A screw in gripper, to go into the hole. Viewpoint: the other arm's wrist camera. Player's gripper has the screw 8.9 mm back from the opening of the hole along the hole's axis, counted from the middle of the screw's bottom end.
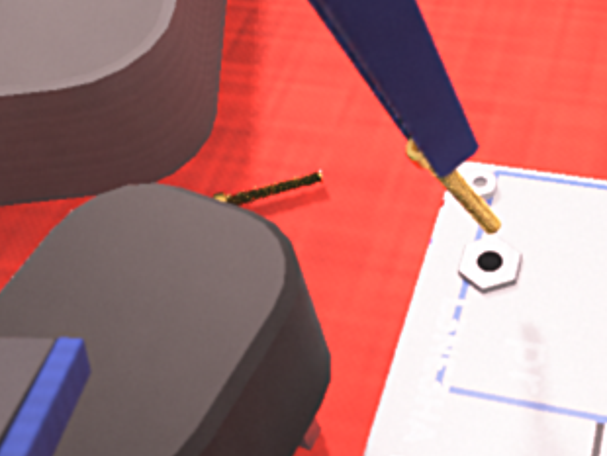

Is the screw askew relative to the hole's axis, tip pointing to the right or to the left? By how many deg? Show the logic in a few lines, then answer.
Tip at [493, 226]
10 mm back along its center line: [461, 190]
If it were straight, that would be at [490, 182]
The difference has a component of 29.9 px to the left
At about 7.4 px/mm, that's 29.9 / 7.4 = 4.0 mm
Its upper end leans asin(4.0 / 10) = 24° that way, so its tip points to the right
Answer: right, 24 degrees
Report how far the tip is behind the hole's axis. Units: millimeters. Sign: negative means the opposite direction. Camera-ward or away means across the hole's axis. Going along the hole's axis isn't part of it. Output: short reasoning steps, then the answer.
Tip at [493, 226], hole at [489, 261]
Gap along the axis ≈ 8.9 mm
Pushed straight in, it lands at [495, 261]
Its miss has a component of 0.8 px toward the viewer
Scale that way ≈ 5.44 px/mm
Offset = 0.8 / 5.44 = 0.1 mm
Answer: -0.1
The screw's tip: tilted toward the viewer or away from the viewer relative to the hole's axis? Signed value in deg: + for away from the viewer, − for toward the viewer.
3
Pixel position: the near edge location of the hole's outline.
[490, 273]
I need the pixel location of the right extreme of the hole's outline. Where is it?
[503, 260]
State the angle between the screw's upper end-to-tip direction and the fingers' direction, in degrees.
12 degrees
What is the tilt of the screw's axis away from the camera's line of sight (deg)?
40 degrees
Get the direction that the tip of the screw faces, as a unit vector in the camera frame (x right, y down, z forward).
[0.48, 0.48, 0.74]
